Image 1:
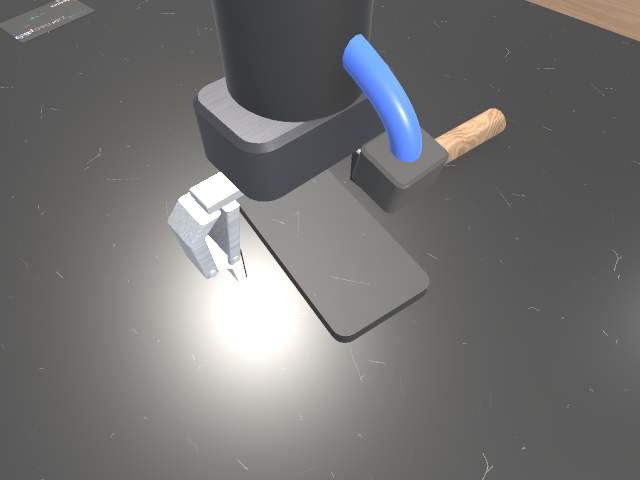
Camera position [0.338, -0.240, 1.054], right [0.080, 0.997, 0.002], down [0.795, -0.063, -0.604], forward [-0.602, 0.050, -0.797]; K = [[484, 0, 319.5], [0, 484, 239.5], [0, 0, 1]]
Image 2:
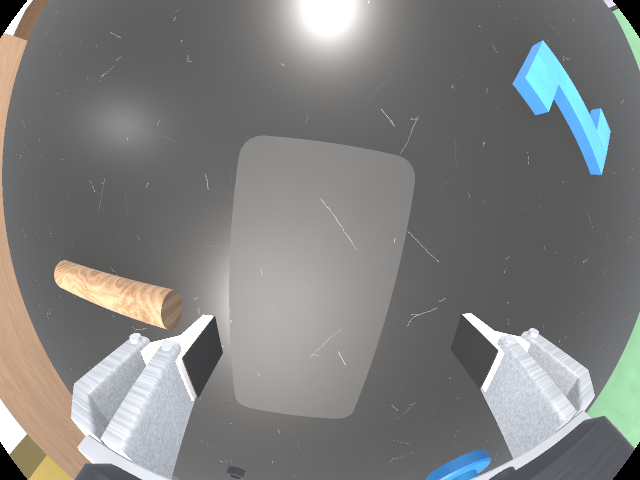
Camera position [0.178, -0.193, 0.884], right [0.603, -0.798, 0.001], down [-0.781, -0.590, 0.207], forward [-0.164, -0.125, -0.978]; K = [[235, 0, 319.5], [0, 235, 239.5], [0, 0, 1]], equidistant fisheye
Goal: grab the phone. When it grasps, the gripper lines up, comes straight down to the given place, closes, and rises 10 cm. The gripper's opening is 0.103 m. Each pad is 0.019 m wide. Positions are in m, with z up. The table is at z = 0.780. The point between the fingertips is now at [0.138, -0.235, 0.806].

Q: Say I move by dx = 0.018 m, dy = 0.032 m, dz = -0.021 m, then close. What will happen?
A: It's held firmly, and lifts cleanly.
